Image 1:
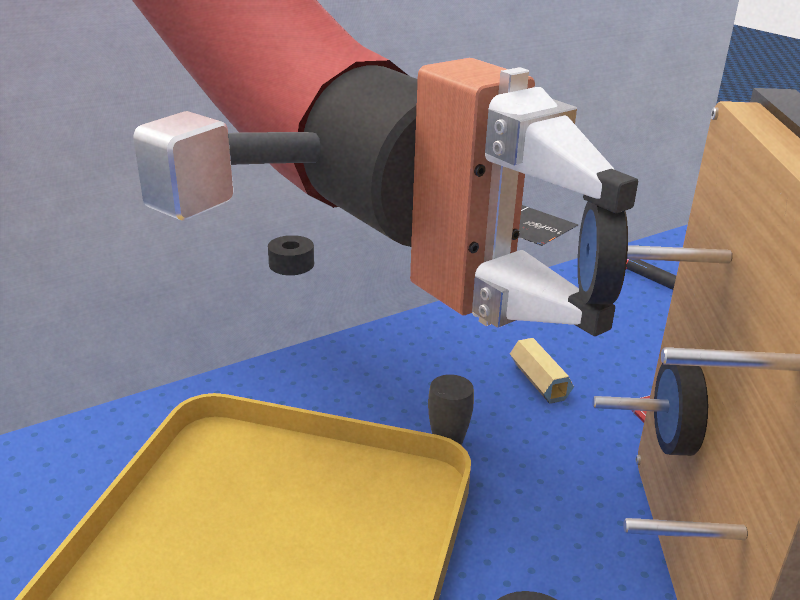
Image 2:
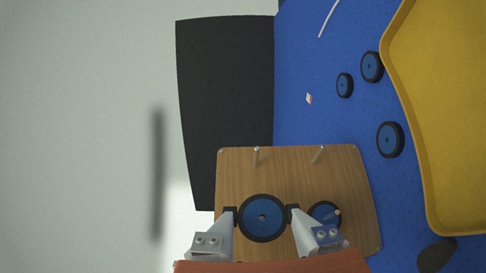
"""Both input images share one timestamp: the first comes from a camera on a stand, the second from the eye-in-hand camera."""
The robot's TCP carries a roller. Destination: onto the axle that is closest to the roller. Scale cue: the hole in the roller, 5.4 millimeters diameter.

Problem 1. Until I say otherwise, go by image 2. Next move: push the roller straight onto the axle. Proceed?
Yes. It's lined up and straight, so slide it straight on.
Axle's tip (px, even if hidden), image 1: (620, 251)
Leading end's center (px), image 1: (615, 251)
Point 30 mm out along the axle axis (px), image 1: (538, 248)
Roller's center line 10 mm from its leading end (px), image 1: (587, 250)
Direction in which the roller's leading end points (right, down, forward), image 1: [1.00, 0.05, -0.04]
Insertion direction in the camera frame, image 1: [1.00, 0.05, -0.04]
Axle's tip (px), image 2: (261, 220)
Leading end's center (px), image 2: (261, 219)
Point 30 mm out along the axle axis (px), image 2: (265, 213)
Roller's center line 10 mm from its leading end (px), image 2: (262, 217)
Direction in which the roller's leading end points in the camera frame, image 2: [0.01, 0.56, 0.83]
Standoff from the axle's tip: 1.8 mm
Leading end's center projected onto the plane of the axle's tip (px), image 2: (261, 219)
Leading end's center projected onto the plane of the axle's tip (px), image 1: (620, 252)
